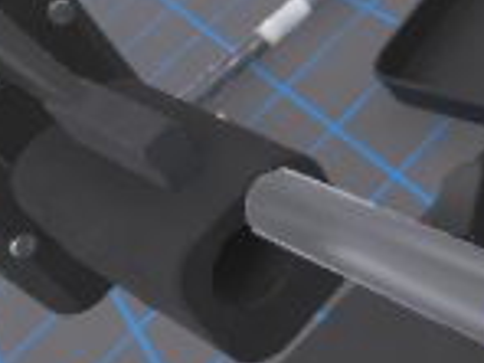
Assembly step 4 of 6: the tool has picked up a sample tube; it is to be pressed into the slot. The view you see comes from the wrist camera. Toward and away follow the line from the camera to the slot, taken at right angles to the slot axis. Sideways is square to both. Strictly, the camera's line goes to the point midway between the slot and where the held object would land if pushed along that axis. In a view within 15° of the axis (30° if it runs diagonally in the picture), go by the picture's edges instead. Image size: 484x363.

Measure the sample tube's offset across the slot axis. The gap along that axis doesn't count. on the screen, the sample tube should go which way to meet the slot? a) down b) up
a
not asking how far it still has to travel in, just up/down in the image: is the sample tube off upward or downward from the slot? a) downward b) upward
b
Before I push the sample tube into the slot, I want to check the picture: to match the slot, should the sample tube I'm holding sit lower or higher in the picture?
lower
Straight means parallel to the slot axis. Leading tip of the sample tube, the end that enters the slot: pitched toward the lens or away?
Away
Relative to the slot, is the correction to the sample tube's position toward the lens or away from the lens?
Away from the lens
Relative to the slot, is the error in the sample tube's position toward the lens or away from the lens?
Toward the lens
